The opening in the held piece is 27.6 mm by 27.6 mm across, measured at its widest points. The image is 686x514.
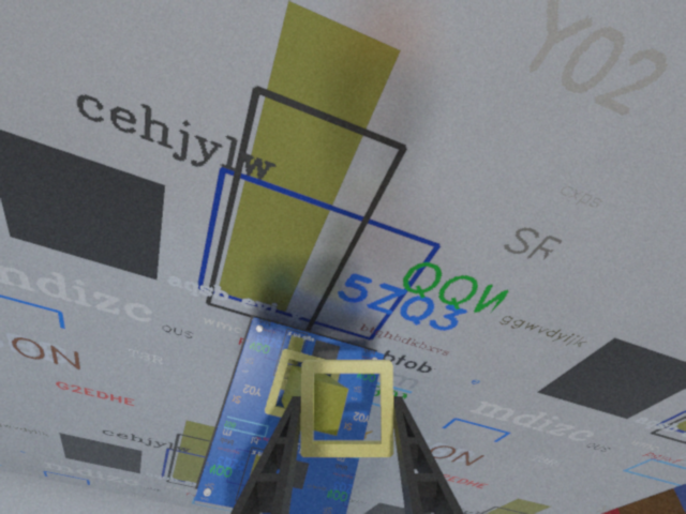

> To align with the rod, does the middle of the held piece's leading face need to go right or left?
left
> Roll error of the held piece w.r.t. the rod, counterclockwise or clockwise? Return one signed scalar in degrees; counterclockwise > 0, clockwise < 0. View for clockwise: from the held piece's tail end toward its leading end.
+16
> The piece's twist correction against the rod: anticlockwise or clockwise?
The twist correction is clockwise.
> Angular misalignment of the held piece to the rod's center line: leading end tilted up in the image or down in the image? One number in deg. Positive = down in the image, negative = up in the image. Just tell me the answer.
-4
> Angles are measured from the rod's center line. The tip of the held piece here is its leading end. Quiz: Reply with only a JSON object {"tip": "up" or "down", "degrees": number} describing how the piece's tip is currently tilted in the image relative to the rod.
{"tip": "up", "degrees": 4}
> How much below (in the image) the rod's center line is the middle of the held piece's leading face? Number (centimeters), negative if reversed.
-0.4
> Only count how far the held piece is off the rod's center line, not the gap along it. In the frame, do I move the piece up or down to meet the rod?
down
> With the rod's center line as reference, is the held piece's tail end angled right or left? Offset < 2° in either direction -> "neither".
left
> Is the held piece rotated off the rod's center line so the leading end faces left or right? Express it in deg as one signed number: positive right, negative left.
+14
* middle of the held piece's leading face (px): (347, 405)
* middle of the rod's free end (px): (321, 406)
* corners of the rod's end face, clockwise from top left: (305, 377), (348, 388), (336, 436), (292, 425)
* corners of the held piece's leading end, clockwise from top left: (302, 359), (391, 359), (392, 452), (301, 452)
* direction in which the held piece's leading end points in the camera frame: [0.00, 0.12, 0.99]
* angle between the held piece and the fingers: 25°
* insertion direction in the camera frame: [-0.24, 0.19, 0.95]
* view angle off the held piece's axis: 15°
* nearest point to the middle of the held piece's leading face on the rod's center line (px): (329, 415)
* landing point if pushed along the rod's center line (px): (337, 397)
